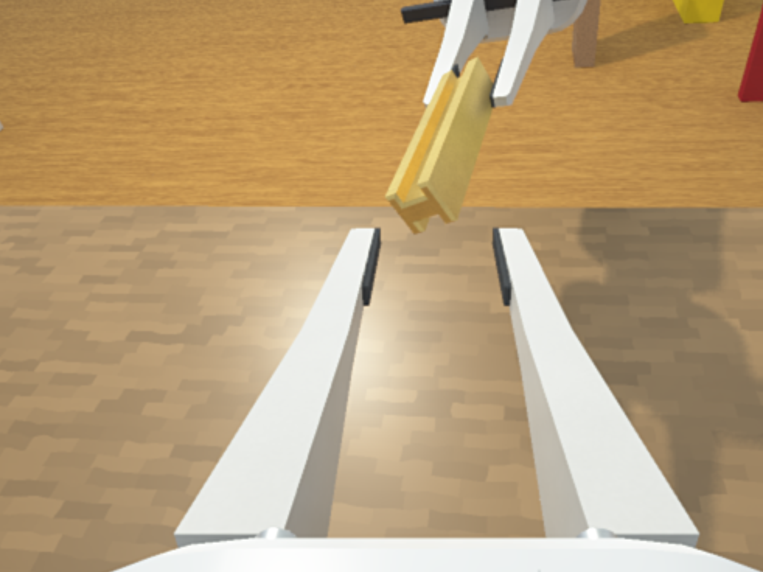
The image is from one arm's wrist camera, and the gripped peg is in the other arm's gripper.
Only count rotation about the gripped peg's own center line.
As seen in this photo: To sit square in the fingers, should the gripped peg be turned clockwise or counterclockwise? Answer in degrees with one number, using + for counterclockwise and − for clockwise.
-19
